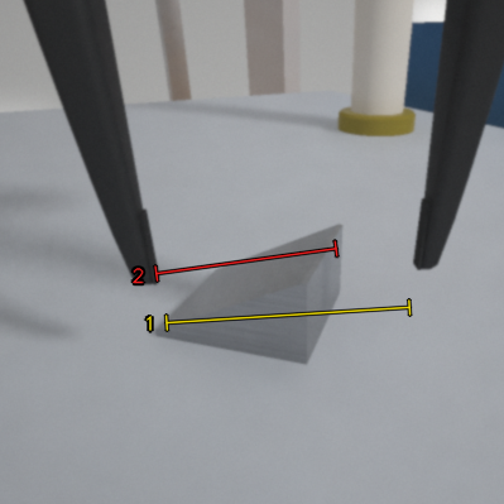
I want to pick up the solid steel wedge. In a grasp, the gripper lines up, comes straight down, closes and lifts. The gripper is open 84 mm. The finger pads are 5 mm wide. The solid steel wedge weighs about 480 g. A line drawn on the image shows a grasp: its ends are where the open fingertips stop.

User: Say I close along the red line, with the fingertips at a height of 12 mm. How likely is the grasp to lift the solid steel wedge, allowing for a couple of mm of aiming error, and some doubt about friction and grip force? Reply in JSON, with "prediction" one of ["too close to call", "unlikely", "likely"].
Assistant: {"prediction": "unlikely"}
